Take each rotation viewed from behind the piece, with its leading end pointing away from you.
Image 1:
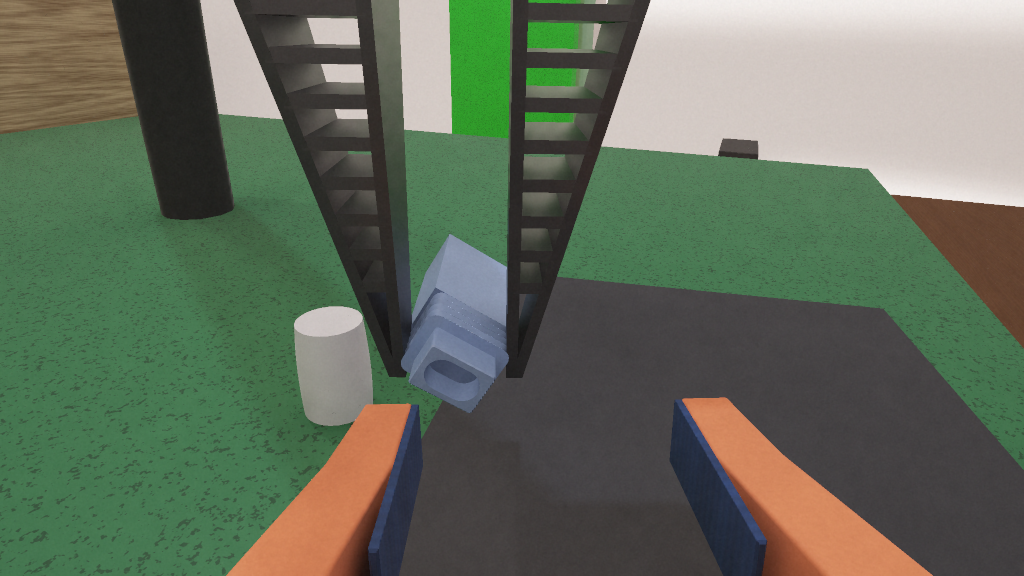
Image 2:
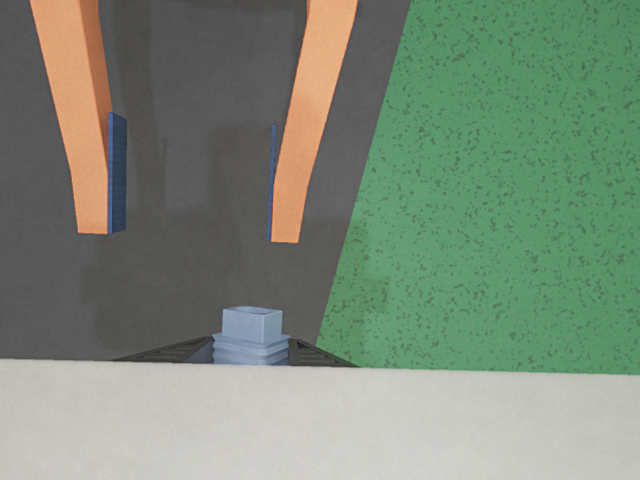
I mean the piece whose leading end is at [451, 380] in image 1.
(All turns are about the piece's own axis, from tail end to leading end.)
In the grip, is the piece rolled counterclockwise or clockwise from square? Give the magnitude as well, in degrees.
Counterclockwise, 31 degrees
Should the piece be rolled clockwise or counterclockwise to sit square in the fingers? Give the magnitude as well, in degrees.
Clockwise, 31 degrees
